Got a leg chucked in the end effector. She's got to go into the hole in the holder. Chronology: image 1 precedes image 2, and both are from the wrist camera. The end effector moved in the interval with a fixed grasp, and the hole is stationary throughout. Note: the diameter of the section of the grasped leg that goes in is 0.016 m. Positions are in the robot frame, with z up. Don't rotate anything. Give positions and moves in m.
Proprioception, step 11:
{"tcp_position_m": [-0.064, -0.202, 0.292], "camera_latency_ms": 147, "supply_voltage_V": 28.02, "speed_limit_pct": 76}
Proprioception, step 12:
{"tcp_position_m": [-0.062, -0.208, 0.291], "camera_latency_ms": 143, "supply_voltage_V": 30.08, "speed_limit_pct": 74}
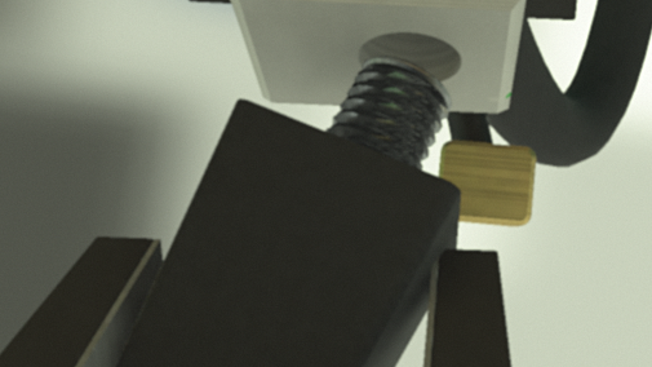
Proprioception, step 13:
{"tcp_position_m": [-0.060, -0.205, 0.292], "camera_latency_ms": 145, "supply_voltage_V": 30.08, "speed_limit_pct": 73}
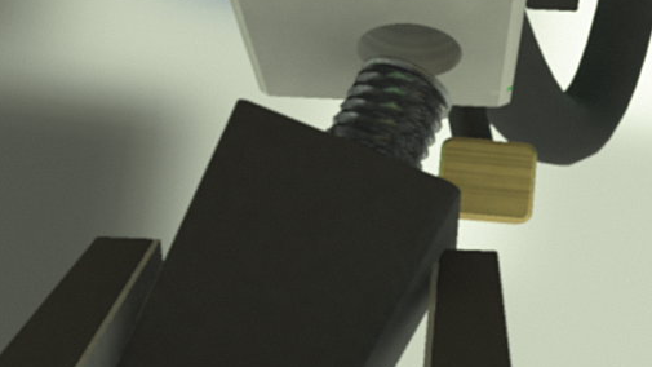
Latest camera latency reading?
145 ms
